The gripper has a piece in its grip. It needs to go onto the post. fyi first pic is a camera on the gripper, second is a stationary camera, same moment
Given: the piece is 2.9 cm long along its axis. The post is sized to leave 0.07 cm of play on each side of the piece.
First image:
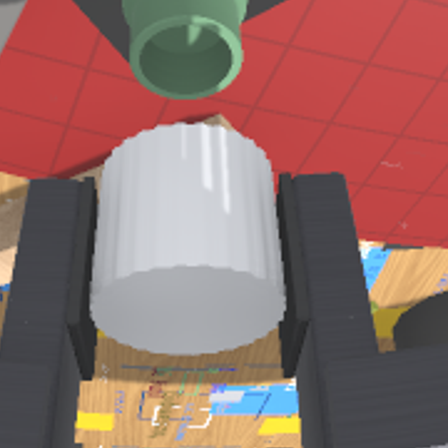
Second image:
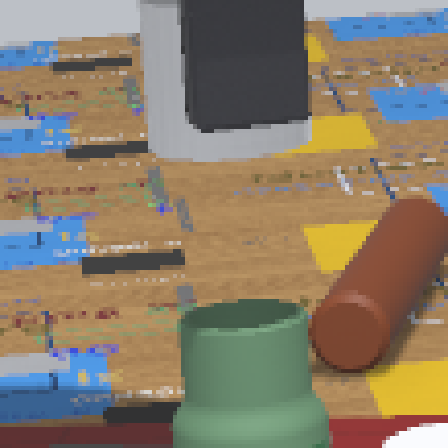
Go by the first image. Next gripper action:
It's lined up and straight, so guide it straight on.
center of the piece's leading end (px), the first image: (186, 179)
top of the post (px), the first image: (185, 61)
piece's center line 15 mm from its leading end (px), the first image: (187, 246)
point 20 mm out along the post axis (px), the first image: (187, 128)
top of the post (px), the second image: (242, 314)
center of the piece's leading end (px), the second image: (230, 143)
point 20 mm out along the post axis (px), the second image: (235, 212)
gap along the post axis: 33.3 mm
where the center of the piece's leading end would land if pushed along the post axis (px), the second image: (242, 314)
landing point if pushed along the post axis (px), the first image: (185, 61)
